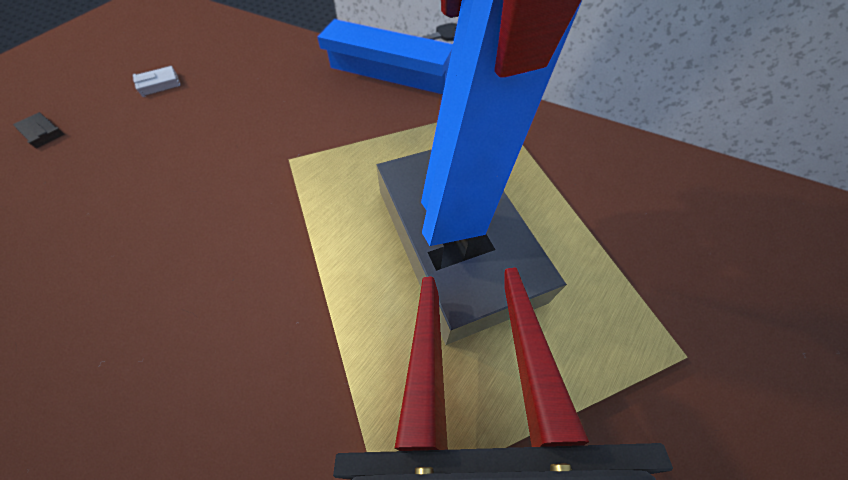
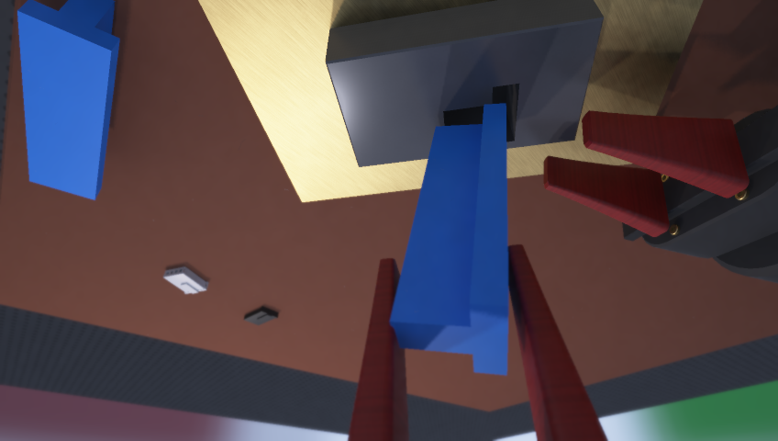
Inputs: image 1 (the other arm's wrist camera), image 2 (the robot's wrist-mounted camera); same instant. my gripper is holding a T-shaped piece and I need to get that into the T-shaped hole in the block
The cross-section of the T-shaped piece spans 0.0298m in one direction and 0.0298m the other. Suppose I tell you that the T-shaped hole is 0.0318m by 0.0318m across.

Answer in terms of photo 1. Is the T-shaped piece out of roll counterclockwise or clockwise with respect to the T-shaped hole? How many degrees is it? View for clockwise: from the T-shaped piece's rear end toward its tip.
1 deg counterclockwise
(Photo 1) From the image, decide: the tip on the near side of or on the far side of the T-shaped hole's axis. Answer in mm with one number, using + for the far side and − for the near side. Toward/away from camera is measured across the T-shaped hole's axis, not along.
3
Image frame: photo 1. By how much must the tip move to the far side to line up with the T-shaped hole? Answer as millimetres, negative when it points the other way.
-3
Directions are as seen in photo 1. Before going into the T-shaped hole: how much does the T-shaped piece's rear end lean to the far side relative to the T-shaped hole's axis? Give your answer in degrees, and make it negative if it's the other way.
15
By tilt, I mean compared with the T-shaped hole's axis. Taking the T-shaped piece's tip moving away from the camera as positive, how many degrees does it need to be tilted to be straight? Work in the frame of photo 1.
15°
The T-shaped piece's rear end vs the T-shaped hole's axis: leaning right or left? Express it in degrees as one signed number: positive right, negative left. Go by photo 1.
6
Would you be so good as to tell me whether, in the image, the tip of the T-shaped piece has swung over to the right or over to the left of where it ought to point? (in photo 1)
It has swung 6° over to the left.
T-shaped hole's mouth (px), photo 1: [452, 234]
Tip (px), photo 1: [444, 219]
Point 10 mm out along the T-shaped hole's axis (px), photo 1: [454, 222]
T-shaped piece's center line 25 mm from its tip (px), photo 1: [456, 176]
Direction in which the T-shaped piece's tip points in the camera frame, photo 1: [-0.16, 0.69, 0.70]
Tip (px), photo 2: [470, 136]
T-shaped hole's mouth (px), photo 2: [480, 119]
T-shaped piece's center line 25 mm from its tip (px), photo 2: [467, 168]
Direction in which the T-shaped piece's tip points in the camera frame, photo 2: [0.20, -0.65, 0.73]
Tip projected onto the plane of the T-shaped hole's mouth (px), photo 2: [468, 125]
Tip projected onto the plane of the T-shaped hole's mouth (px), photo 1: [443, 227]
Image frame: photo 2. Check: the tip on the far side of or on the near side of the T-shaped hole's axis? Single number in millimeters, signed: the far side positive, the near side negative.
2
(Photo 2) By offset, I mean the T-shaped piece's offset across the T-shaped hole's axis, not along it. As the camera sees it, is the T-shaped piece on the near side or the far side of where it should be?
the far side
